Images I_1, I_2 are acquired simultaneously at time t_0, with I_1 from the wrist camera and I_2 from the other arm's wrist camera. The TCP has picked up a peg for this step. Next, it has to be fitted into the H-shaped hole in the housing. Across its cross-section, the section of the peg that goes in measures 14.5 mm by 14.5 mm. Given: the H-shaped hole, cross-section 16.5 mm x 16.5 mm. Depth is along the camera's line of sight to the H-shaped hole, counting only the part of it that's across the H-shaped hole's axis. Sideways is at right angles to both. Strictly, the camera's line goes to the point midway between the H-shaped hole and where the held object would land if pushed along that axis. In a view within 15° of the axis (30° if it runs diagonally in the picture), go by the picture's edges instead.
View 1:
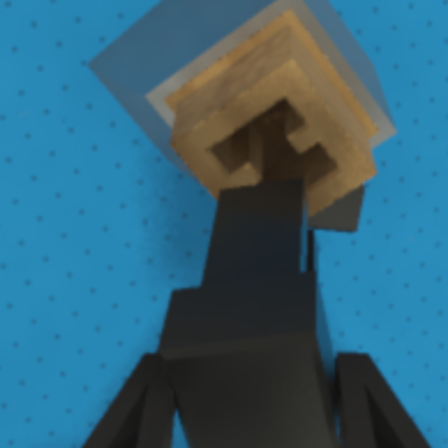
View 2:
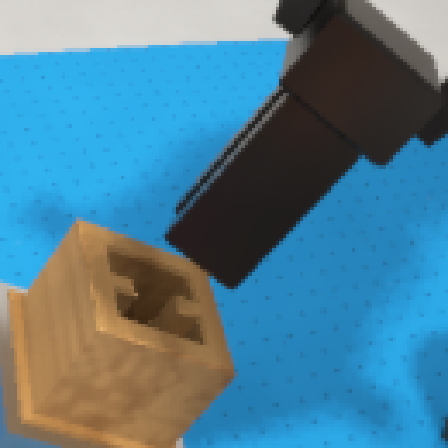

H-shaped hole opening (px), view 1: [274, 160]
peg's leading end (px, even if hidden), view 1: [270, 216]
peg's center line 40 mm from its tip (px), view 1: [255, 366]
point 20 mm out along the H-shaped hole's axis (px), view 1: [276, 211]
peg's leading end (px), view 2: [201, 248]
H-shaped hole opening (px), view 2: [157, 294]
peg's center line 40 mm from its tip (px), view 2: [359, 74]
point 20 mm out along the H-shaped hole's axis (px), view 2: [224, 208]
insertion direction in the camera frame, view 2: [-0.44, 0.65, 0.62]
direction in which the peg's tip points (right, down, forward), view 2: [-0.51, 0.63, 0.58]
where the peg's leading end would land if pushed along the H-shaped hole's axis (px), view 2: [175, 281]
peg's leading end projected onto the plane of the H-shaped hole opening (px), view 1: [269, 195]
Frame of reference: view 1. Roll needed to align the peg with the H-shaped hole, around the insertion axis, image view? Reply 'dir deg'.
ccw 25
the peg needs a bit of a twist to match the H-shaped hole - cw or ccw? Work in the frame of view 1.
ccw
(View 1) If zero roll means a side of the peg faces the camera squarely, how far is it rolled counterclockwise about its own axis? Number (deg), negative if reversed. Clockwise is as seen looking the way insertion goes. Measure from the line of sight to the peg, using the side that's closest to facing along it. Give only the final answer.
16
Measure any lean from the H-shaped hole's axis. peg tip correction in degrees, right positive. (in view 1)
-4
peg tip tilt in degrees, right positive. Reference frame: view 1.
4
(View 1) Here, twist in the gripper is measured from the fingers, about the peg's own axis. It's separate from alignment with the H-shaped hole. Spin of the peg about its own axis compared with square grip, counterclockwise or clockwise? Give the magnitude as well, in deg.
counterclockwise, 12 degrees
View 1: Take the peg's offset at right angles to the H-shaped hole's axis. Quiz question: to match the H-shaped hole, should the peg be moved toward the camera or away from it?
Toward it
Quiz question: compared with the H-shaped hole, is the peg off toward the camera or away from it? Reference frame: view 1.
Away from it
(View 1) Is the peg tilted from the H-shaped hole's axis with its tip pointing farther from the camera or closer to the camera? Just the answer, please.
closer
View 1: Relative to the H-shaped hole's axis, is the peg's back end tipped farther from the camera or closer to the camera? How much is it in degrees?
farther, 3 degrees
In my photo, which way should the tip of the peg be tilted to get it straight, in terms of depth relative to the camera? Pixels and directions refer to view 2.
Away from the camera
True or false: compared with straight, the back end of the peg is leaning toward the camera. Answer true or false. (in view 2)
false
